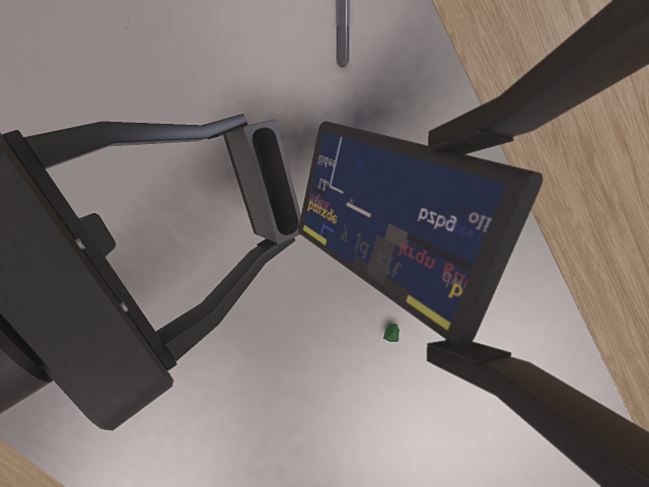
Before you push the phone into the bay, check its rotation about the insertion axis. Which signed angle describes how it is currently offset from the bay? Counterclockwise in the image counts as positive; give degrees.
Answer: -21.3°
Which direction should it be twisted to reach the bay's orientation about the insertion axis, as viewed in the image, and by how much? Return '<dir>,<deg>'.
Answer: counterclockwise,21.3
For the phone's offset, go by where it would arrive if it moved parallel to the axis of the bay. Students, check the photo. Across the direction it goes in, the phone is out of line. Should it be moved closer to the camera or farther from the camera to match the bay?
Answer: Closer
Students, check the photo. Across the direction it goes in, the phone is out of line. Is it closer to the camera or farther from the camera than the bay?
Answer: Farther
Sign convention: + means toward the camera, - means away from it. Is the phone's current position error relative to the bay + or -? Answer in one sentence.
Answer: The error is -.
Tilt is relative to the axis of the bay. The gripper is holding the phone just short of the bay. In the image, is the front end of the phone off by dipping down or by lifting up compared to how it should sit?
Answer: up
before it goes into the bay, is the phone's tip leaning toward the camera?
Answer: yes
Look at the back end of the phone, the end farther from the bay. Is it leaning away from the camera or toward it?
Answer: Away
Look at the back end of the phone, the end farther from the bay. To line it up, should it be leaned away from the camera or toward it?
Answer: Toward it
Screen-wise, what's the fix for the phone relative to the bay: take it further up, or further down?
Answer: Take it further down on the screen.
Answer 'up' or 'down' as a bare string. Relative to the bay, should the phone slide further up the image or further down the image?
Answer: down
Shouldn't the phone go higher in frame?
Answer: No
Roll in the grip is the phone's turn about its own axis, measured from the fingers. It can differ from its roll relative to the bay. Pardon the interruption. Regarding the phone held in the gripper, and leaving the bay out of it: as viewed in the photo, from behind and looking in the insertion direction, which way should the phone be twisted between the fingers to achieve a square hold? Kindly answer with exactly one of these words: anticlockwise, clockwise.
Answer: clockwise
